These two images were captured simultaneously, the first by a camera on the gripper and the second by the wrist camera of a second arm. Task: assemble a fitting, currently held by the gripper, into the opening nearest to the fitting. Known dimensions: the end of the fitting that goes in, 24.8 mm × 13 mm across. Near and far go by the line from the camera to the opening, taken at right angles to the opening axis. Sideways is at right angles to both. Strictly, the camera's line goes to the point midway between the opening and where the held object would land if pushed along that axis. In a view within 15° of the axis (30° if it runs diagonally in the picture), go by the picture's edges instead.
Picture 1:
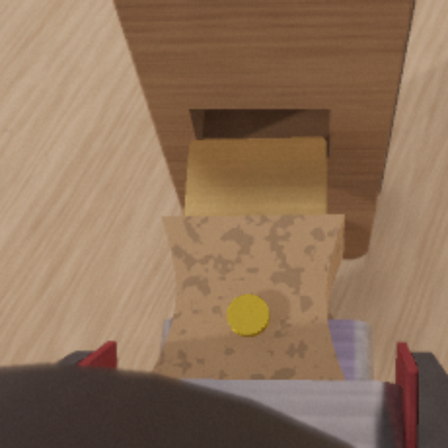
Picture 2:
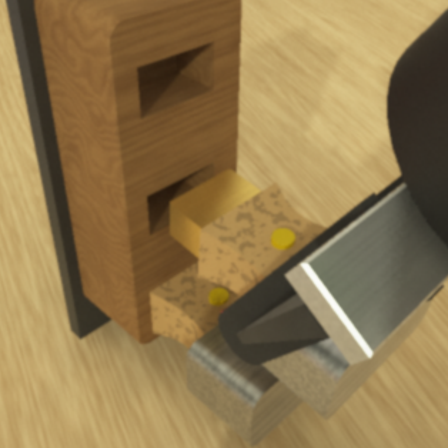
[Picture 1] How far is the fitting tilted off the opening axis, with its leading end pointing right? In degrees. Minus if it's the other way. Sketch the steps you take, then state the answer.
Leading end at (261, 155)
30 mm back along its center line: (255, 307)
If it were straight, that would be at (253, 301)
The difference has a component of 2.7 px right
At about 5.8 px/mm, that's 2.7 / 5.8 = 0.5 mm
Its rear end leans asin(0.5 / 30) = 1° that way, so its leading end points left
Answer: -1
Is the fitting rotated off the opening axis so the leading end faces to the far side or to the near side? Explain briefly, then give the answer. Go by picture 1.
Leading end at (261, 155)
30 mm back along its center line: (255, 307)
If it were straight, that would be at (253, 301)
The difference has a component of 7.4 px to the far side
At about 2.23 px/mm, that's 7.4 / 2.23 = 3.3 mm
Its rear end leans asin(3.3 / 30) = 6° that way, so its leading end points to the near side
Answer: Near side
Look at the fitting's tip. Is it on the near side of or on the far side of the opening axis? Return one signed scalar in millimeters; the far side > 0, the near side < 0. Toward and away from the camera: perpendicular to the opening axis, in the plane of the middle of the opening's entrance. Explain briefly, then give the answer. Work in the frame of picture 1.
Picture 1: leading end at (261, 155), opening at (262, 134)
Picture 2: leading end at (198, 199), opening at (182, 198)
Let g be the gap along the axis, d the offset away from picture 1's camera, and s the offset to the right in picture 1
s ≈ -0.1 mm
In picture 1 it looks 4.0 mm out along the axis: 0.8 g + 0.6 d = 4.0
In picture 2 it looks -2.5 mm across the axis (down is positive): 0.72 d - 0.7 s = -2.5
Solving: g = 7.7 mm, d = -3.6 mm
Answer: -3.6
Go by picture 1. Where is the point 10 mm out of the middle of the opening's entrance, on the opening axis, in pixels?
(260, 176)
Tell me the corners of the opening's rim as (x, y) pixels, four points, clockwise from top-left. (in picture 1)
(188, 108), (333, 108), (330, 157), (200, 156)
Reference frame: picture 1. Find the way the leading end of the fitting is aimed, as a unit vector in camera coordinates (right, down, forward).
[0.03, -0.94, 0.33]
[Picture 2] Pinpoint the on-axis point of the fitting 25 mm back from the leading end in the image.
(256, 244)
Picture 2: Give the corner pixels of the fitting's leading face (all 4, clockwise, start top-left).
(169, 201), (227, 169), (225, 197), (169, 231)
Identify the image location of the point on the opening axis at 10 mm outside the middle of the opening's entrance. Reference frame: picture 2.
(203, 212)
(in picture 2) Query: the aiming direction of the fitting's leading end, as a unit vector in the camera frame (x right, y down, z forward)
[-0.74, -0.53, 0.41]
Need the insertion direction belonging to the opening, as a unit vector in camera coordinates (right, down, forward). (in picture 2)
[-0.75, -0.45, 0.49]
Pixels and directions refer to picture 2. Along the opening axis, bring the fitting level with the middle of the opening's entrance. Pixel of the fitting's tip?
(182, 189)
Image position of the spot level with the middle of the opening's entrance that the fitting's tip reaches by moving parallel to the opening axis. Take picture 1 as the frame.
(262, 122)
